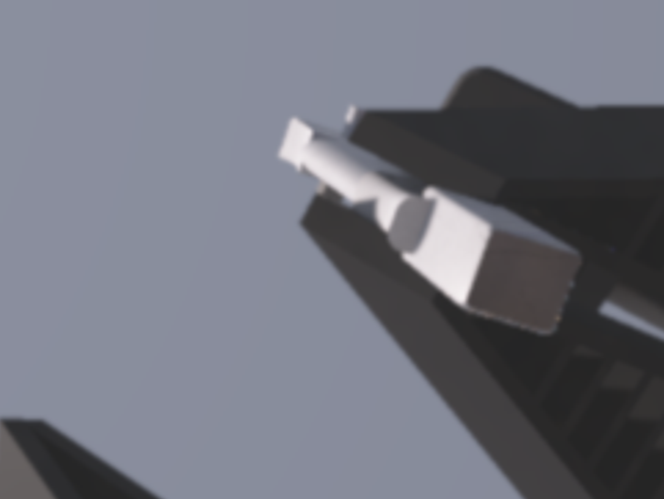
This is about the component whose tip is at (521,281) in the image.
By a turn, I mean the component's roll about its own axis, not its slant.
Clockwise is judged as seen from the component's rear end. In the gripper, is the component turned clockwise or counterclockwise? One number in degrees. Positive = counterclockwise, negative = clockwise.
-10

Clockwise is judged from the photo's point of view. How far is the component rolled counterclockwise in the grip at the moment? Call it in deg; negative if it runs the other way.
+10

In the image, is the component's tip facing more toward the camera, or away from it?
Toward
